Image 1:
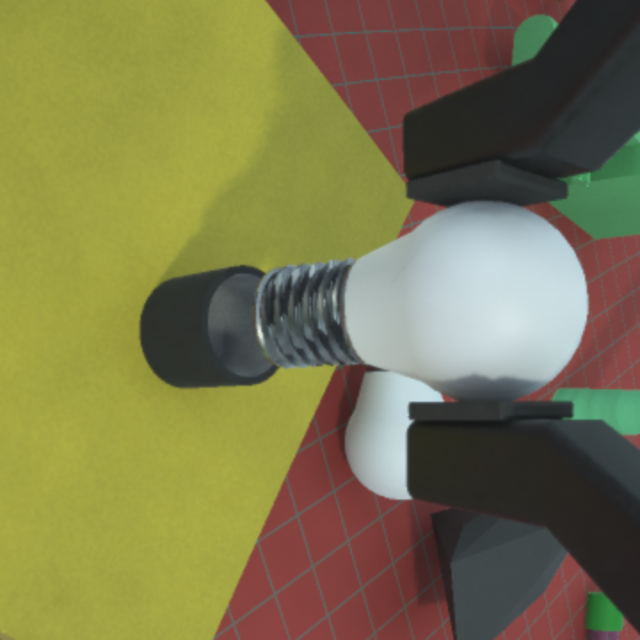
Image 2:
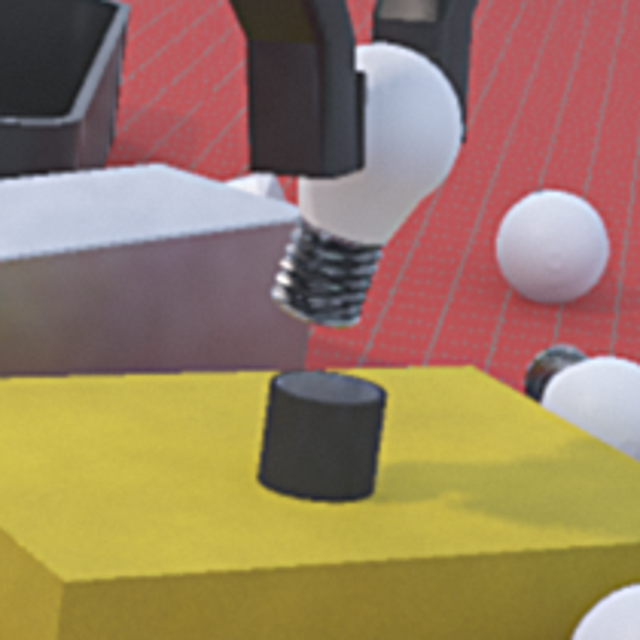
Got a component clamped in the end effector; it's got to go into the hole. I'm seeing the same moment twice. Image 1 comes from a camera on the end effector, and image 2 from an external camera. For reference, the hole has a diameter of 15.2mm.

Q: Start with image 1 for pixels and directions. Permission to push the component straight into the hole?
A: Not yet. Tilt the component's back end 12 deg towards the camera, pivoting on its leading end. Shift the component 0.5 mm down in the image and 4.0 mm away from the camera. Then slide it straight in.
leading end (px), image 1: x=280, y=317
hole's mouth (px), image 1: x=247, y=325
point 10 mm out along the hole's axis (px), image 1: x=295, y=319
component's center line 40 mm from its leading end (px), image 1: x=571, y=297
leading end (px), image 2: x=314, y=309
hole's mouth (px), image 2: x=328, y=387
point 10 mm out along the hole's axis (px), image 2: x=337, y=321
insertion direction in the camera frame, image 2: [-0.14, 0.98, 0.13]
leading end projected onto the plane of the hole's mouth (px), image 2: x=304, y=381
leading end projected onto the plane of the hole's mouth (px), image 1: x=226, y=324

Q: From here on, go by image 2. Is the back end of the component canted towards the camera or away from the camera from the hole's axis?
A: towards
